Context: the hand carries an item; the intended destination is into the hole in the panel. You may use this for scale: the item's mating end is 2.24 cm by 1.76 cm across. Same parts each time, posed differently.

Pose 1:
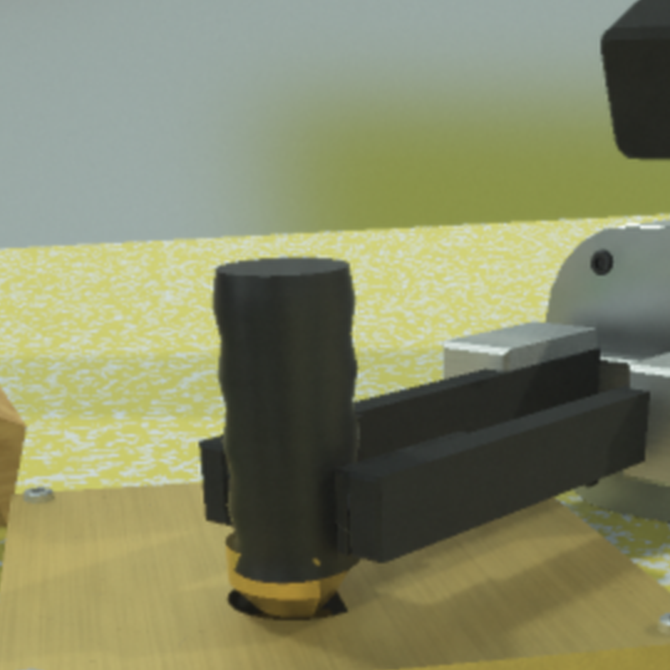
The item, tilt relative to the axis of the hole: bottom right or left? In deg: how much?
0°
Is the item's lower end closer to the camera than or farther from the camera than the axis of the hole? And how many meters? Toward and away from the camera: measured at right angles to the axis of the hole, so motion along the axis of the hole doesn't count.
closer, 0.0032 m
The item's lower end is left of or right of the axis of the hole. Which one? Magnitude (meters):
right, 0.0004 m
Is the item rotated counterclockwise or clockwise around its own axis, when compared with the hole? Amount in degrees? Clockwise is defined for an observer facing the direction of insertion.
clockwise, 28°
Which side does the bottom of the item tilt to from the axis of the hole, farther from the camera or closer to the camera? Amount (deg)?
0°

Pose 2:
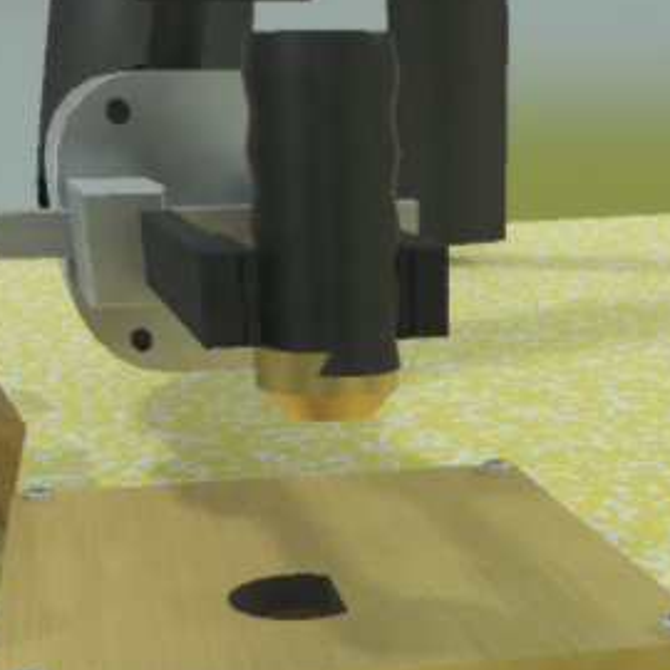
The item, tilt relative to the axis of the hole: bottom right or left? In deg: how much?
0°
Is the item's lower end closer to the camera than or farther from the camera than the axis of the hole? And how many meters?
farther, 0.0025 m
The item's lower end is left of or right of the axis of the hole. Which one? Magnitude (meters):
right, 0.0064 m
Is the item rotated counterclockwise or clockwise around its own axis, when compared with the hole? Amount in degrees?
counterclockwise, 23°
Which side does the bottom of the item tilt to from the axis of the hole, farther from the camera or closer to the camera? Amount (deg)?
0°

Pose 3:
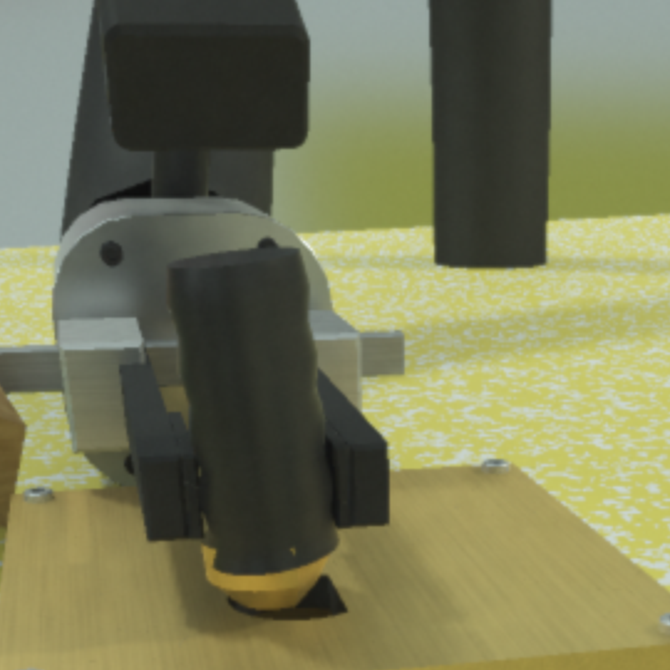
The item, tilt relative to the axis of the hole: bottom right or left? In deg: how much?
right, 4°
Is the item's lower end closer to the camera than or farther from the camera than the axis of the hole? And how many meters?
closer, 0.0028 m
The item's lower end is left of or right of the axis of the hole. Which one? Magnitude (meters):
left, 0.0026 m
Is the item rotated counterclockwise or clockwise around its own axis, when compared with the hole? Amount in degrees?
clockwise, 26°
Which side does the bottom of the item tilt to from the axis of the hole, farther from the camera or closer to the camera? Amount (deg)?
closer, 1°

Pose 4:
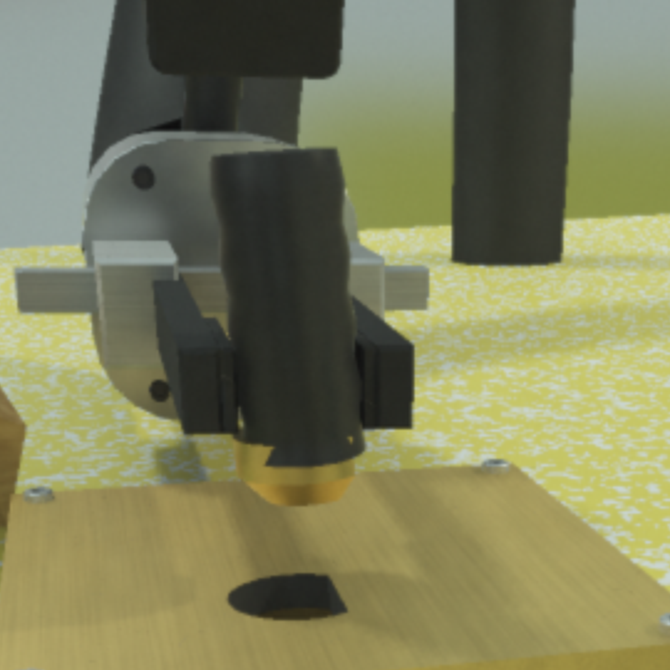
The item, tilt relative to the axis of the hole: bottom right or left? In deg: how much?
right, 3°
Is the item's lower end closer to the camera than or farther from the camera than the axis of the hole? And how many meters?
farther, 0.0092 m
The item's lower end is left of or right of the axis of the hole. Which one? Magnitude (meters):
right, 0.0026 m
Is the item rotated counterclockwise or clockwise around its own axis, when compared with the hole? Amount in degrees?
clockwise, 1°
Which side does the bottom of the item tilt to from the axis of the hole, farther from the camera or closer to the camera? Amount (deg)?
closer, 1°

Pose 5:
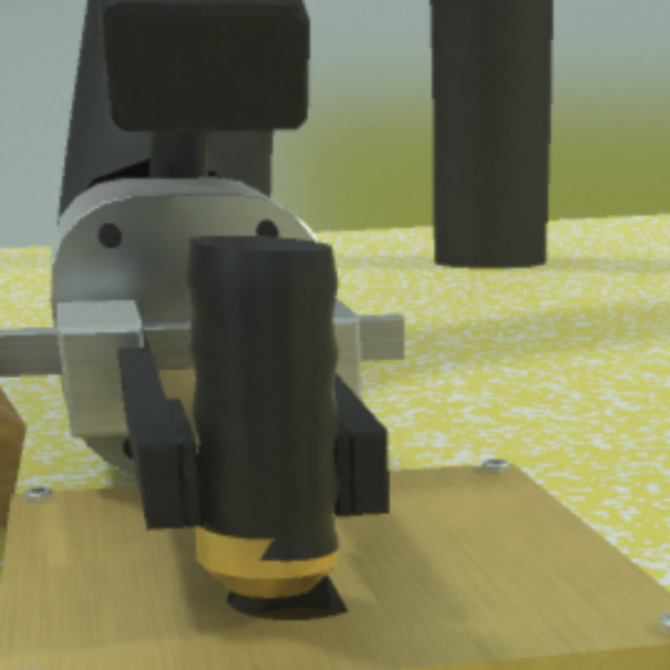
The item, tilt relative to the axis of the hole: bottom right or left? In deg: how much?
left, 2°
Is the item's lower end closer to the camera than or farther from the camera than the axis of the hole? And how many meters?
closer, 0.0022 m
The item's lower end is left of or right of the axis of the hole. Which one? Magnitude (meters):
left, 0.0044 m
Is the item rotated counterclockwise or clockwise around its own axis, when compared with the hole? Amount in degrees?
counterclockwise, 27°
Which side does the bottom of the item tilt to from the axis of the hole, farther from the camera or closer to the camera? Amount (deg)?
0°

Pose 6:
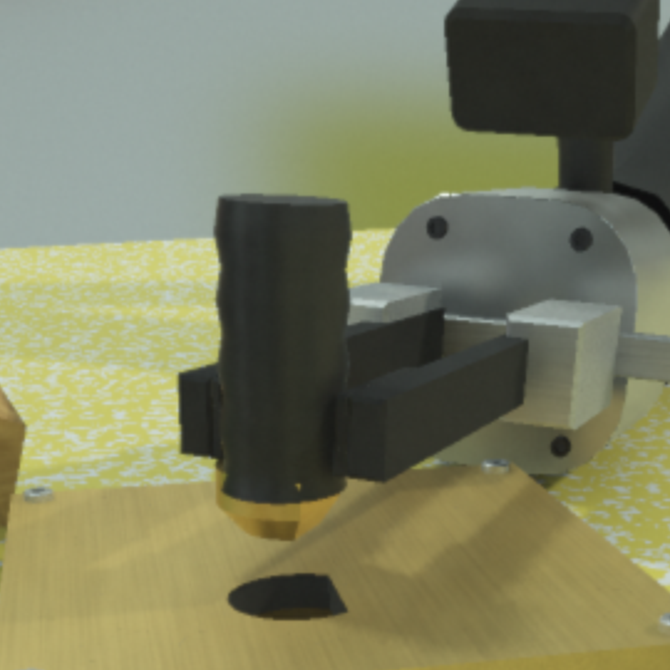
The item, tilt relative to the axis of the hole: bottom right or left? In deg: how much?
left, 3°
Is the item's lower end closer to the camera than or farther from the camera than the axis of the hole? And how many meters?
farther, 0.0117 m
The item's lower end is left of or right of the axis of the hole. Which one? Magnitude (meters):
left, 0.0016 m
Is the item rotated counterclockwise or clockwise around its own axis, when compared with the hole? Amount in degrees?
clockwise, 31°
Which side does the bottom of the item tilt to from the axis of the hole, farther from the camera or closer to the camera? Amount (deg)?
0°

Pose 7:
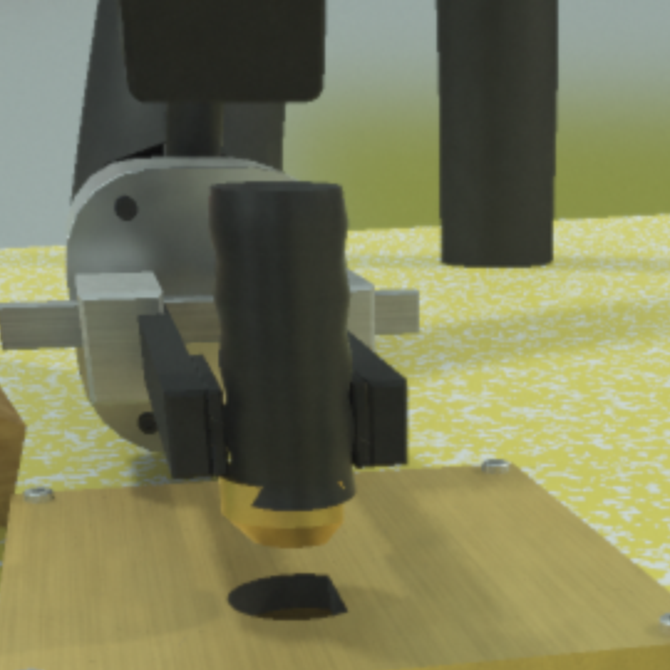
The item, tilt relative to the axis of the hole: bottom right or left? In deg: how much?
0°
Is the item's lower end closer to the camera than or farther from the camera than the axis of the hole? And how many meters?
0.0000 m
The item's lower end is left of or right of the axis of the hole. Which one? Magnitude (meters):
0.0000 m
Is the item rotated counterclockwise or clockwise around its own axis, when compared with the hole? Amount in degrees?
0°
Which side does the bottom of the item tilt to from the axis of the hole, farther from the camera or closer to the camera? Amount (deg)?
0°

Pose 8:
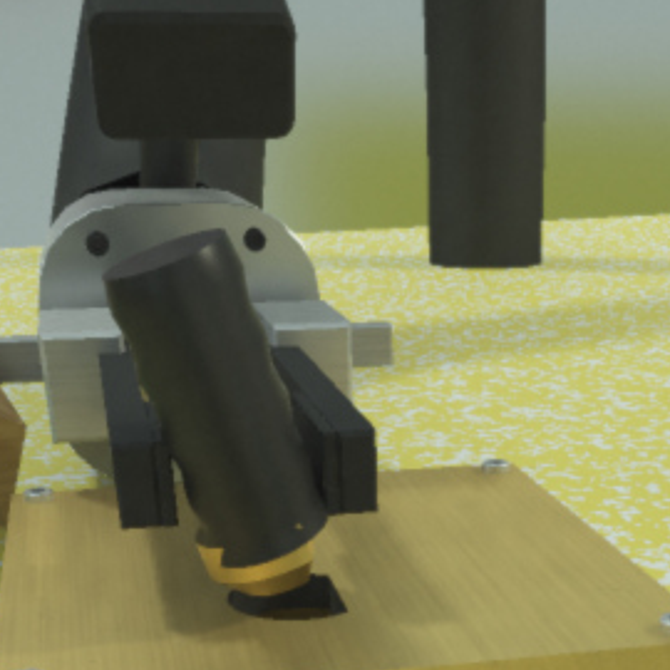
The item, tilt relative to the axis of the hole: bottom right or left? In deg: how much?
right, 17°
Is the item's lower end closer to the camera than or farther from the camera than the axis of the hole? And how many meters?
closer, 0.0014 m
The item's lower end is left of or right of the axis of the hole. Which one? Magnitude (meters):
left, 0.0018 m
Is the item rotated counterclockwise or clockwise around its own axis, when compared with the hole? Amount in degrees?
clockwise, 12°
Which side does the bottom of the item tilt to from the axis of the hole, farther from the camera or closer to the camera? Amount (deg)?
farther, 3°
